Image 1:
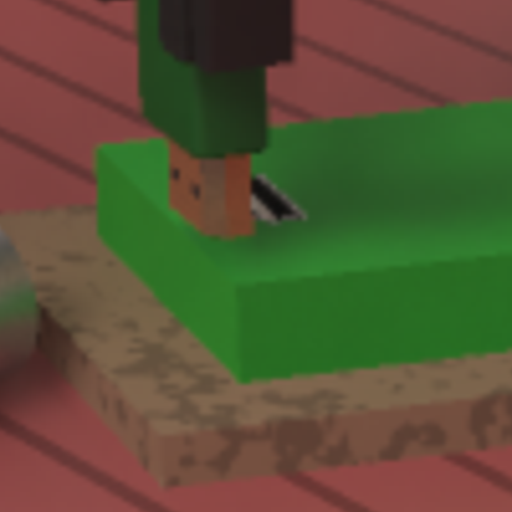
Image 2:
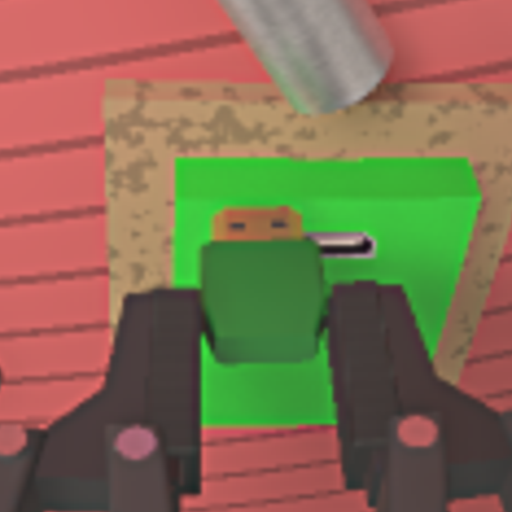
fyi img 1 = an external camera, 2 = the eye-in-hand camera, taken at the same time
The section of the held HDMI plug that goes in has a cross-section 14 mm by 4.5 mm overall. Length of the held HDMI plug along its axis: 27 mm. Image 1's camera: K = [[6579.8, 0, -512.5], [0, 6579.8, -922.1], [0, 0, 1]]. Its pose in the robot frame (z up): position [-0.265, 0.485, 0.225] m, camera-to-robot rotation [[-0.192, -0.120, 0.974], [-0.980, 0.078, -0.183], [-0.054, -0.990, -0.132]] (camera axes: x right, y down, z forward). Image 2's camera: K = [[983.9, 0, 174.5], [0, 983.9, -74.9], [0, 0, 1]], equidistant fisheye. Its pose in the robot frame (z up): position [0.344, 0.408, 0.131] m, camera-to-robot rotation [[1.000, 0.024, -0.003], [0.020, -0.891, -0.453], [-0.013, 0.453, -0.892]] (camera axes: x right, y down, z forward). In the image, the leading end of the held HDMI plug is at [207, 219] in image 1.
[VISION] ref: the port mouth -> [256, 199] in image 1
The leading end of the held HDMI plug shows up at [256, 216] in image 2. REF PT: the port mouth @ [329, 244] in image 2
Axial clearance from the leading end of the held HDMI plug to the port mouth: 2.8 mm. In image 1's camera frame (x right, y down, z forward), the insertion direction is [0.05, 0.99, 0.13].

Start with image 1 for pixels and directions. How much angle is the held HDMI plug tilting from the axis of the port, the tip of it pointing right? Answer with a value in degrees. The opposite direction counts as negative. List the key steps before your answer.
Tip at [207, 219]
10 mm back along its center line: [203, 124]
If it were straight, that would be at [203, 124]
The difference has a component of 0.0 px right
At about 9.94 px/mm, that's 0.0 / 9.94 = 0.0 mm
Its tail end leans asin(0.0 / 10) = 0° that way
Final answer: 0
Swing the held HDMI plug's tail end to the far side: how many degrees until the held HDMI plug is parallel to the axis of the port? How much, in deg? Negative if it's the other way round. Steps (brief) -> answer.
If it were straight, the held HDMI plug would be seen about 72° from end-on
It's seen about 72° from end-on
Its tail end leans 72 - 72 = 0°
Final answer: 0
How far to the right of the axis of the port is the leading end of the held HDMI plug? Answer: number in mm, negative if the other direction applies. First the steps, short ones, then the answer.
Tip at [207, 219], port at [256, 199]
Gap along the axis ≈ 2.8 mm
Pushed straight in, it lands at [208, 246]
Its miss has a component of 50.0 px left
Scale that way ≈ 9.81 px/mm
Offset = 50.0 / 9.81 = 5.1 mm
Final answer: -5.1
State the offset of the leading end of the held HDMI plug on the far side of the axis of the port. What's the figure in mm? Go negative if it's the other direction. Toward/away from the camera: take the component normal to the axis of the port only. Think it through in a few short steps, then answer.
Image 1: tip at [207, 219], port at [256, 199]
Image 2: tip at [256, 216], port at [329, 244]
Let g be the gap along the axis, d the offset away from image 1's camera, and s the offset to the right in image 1
s ≈ -5.1 mm
In image 1 it looks -1.9 mm out along the axis: 0.95 g + 0.3 d = -1.9
In image 2 it looks -10.6 mm across the axis (right is positive): 0.87 d - 0.49 s = -10.6
Solving: g = 2.8 mm, d = -15.1 mm
Final answer: -15.1
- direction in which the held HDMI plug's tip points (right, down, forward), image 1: [0.05, 0.99, 0.13]
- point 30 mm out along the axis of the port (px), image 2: [350, 388]
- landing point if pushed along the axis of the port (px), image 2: [255, 204]
